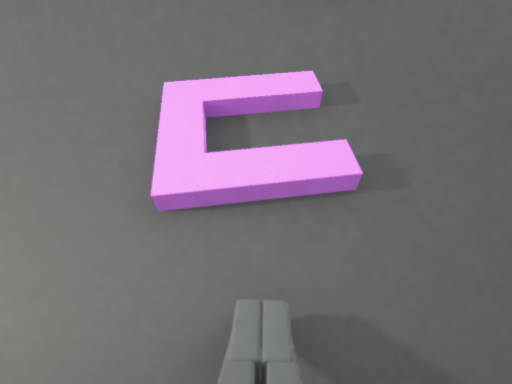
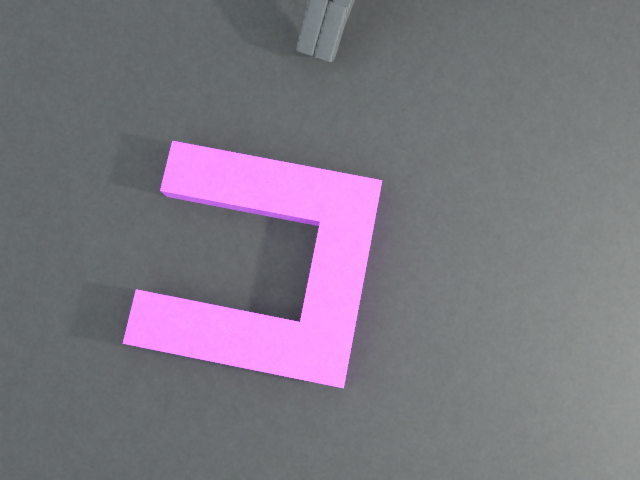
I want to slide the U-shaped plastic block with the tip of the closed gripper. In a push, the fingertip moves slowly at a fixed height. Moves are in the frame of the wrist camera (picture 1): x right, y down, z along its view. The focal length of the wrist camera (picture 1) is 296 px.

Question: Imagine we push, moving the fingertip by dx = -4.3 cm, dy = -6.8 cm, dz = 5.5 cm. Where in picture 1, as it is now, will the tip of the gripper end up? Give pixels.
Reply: (183, 150)

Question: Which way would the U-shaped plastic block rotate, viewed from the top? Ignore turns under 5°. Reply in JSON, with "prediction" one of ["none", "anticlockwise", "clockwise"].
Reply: {"prediction": "clockwise"}
